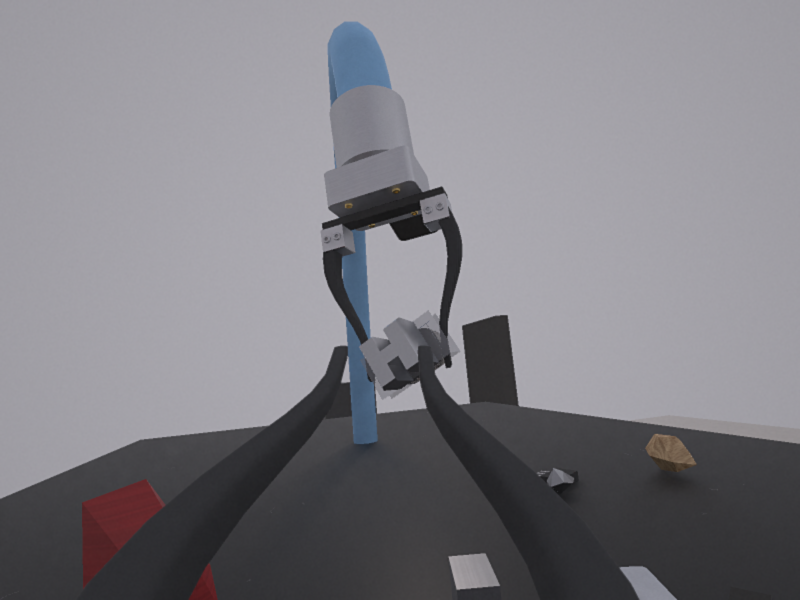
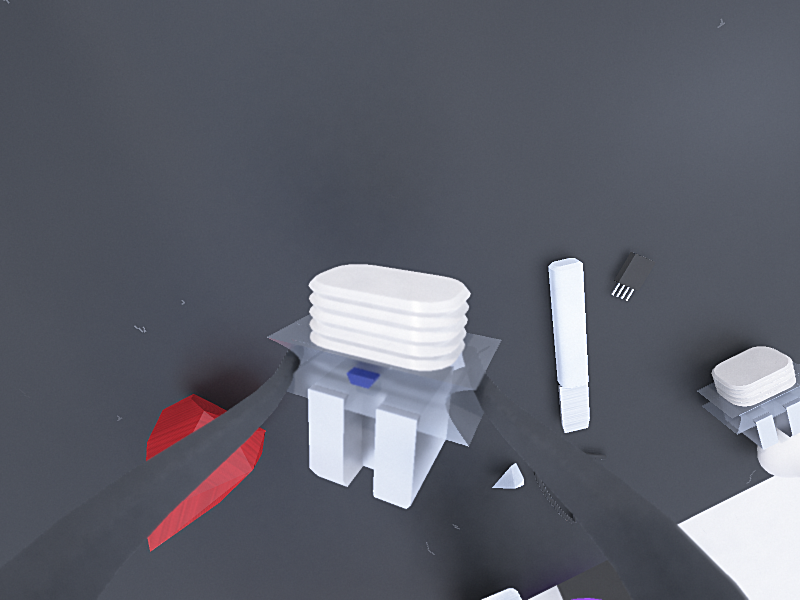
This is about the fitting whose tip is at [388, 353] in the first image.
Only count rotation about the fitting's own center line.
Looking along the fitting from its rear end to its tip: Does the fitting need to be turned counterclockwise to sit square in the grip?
yes
